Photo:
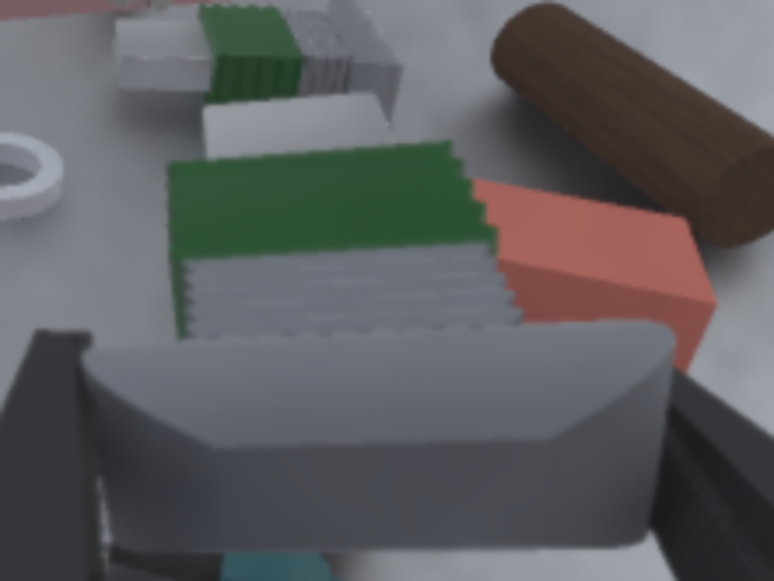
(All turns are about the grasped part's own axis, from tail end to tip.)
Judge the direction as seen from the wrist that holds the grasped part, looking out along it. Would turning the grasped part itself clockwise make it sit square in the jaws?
yes
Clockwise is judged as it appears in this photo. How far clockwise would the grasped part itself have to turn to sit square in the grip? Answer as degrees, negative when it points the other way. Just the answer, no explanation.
11
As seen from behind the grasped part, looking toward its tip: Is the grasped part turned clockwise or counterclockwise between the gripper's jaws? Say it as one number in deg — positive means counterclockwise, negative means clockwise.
11
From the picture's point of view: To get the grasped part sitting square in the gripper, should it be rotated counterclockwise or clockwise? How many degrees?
clockwise, 11°
